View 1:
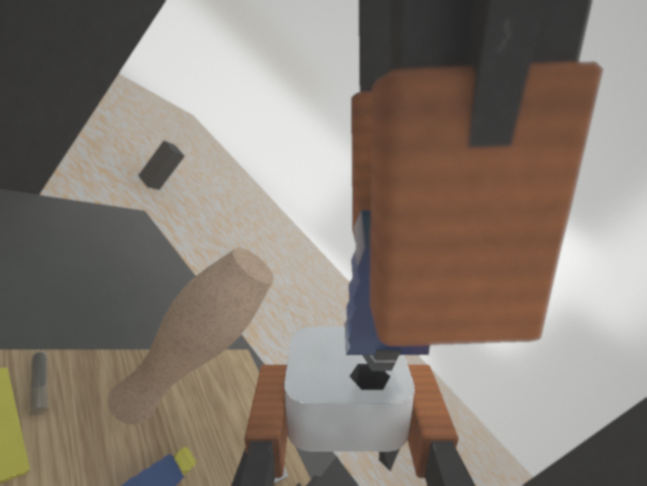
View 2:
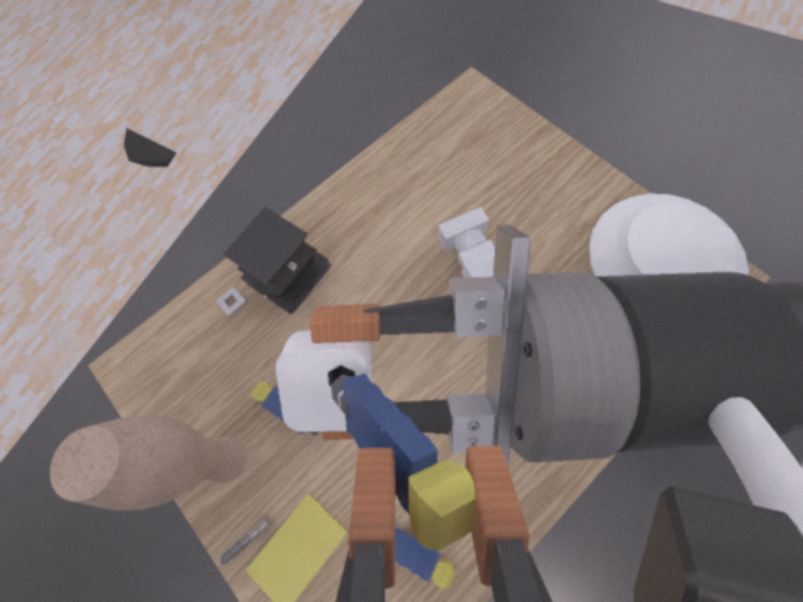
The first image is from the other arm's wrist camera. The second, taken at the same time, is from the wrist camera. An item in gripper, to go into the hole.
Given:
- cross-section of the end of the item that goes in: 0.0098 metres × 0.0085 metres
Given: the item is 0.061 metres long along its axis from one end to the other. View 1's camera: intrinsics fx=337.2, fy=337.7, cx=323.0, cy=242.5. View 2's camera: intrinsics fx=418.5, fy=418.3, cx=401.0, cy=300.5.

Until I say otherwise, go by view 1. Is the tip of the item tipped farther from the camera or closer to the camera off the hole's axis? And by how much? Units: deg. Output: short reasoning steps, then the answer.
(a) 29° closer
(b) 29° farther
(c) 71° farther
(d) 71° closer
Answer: If it were straight, the item would be seen about 51° from end-on
It's seen about 22° from end-on
Its rear end leans 51 - 22 = 29° closer to the camera, so its tip points farther from the camera
Answer: b
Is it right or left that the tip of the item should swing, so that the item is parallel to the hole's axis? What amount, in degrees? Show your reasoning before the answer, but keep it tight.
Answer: Tip at (379, 354)
10 mm back along its center line: (385, 338)
If it were straight, that would be at (382, 320)
The difference has a component of 3.9 px right
At about 4.35 px/mm, that's 3.9 / 4.35 = 0.9 mm
Its rear end leans asin(0.9 / 10) = 5° that way, so its tip points left
Answer: 5° right
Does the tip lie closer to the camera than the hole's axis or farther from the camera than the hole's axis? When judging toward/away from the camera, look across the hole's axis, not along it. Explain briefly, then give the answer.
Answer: View 1: tip at (379, 354), hole at (369, 376)
View 2: tip at (342, 387), hole at (341, 378)
Let g be the gap along the axis, d the offset away from view 1's camera, and s the offset to the right in view 1
s ≈ 2.2 mm
In view 1 it looks 5.4 mm out along the axis: 0.74 g + 0.67 d - 0.01 s = 5.4
In view 2 it looks 1.0 mm across the axis (right is positive): -1.0 d - 0.07 s = 1.0
Solving: g = 8.4 mm, d = -1.2 mm
Answer: Closer
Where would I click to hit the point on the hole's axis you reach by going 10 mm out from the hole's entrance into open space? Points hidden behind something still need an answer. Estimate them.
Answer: (371, 345)
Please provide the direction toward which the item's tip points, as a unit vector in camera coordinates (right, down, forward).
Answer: [0.00, 0.63, 0.78]
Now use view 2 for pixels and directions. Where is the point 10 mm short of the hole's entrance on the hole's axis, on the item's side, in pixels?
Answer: (338, 395)
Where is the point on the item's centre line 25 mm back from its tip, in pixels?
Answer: (378, 429)
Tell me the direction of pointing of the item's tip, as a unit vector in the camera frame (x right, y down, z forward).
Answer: [-0.51, -0.31, 0.80]
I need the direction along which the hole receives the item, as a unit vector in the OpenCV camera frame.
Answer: [-0.01, -0.37, 0.93]
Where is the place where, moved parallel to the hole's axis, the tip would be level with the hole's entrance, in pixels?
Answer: (345, 373)
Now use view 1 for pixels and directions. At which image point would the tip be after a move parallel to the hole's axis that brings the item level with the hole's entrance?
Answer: (378, 380)
